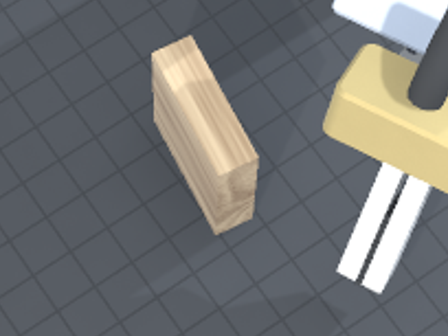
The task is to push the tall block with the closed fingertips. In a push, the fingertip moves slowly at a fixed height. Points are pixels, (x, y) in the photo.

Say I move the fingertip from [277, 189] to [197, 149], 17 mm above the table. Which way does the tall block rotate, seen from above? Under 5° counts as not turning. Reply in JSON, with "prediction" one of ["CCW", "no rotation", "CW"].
{"prediction": "CW"}
